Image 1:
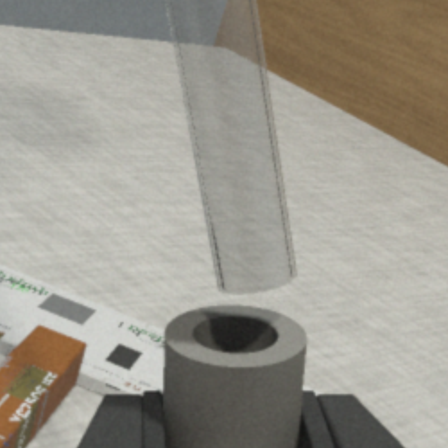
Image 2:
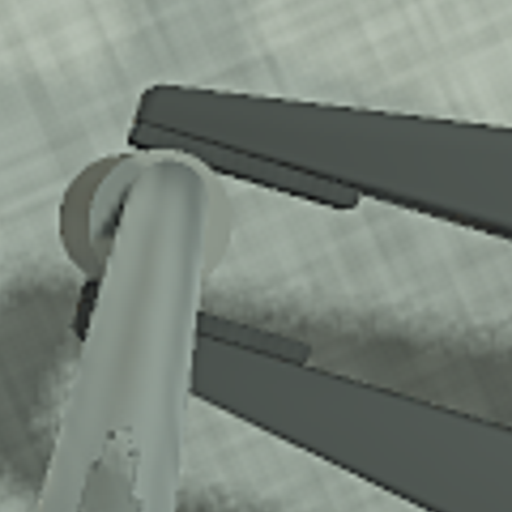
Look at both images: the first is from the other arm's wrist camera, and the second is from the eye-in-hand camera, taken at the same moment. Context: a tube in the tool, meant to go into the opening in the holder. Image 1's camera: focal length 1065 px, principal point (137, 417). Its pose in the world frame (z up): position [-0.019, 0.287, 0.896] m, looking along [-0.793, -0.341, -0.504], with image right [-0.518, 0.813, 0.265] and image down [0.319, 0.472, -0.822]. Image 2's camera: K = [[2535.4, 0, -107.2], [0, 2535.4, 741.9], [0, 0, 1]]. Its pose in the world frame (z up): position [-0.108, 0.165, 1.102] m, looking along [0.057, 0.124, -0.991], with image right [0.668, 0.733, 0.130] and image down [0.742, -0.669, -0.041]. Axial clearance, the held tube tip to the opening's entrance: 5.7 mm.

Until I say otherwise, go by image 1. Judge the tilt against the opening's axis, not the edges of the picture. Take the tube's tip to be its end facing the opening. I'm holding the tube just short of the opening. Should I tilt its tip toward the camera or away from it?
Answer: Away from the camera.
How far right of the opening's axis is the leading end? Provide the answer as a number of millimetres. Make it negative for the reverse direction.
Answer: 1.9
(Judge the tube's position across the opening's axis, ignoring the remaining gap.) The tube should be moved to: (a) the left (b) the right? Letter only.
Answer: a
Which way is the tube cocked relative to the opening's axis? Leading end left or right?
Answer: right
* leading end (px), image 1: (257, 280)
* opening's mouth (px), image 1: (235, 334)
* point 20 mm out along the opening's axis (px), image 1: (245, 141)
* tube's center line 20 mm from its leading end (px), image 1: (223, 78)
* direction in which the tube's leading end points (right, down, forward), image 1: [0.20, 0.90, 0.39]
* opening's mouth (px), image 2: (160, 222)
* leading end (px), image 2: (167, 201)
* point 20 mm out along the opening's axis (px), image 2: (189, 224)
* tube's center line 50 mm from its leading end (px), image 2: (147, 302)
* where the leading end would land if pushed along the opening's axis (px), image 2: (160, 201)
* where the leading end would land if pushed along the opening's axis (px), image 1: (254, 331)
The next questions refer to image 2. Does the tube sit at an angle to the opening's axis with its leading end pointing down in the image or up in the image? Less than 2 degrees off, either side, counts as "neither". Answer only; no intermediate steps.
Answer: up
